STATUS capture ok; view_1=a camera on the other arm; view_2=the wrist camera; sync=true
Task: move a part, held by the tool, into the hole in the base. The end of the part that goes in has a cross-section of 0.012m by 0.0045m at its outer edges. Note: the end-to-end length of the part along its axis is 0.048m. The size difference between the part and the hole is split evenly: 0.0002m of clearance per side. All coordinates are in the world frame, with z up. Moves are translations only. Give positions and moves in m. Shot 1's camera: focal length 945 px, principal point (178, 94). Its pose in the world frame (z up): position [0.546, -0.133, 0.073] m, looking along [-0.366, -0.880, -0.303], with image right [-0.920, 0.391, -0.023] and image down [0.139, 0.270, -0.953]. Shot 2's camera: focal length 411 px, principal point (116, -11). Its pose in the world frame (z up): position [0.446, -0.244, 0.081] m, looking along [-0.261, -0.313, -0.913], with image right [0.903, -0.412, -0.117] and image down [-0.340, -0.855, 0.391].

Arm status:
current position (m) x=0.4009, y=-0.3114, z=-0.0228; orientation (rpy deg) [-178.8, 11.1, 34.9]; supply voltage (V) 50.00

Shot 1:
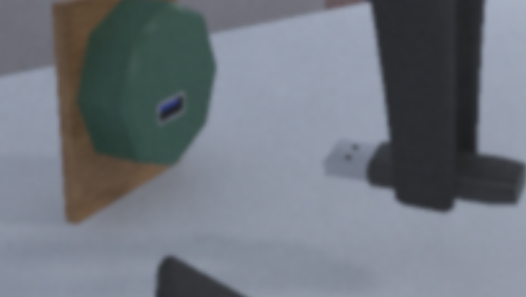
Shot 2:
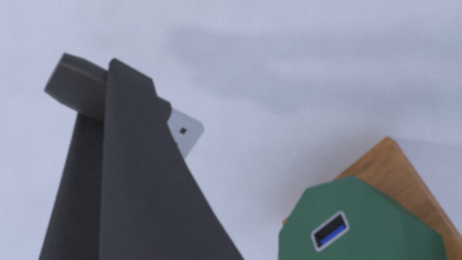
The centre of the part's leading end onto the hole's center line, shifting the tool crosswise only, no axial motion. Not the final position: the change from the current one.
x=-0.0004, y=-0.0003, z=0.0052
